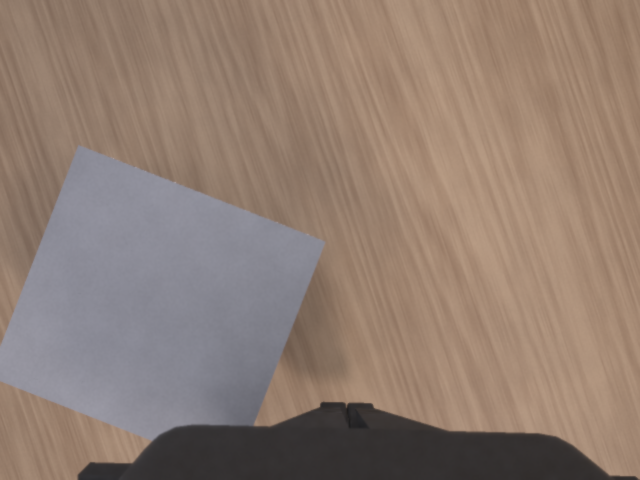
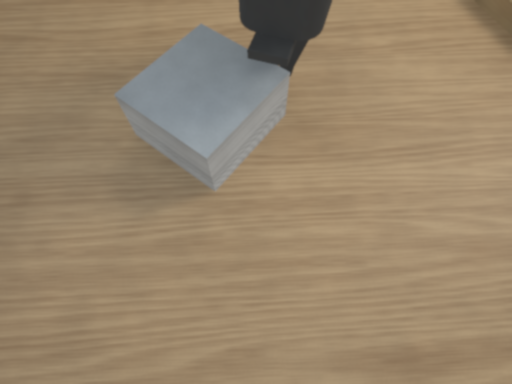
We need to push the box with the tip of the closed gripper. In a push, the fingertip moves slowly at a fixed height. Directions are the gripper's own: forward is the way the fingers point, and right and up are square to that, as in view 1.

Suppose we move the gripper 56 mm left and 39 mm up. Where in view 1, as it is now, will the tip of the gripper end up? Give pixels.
(188, 295)

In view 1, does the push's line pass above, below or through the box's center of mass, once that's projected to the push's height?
Through it

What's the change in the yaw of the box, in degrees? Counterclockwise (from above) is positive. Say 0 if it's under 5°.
0
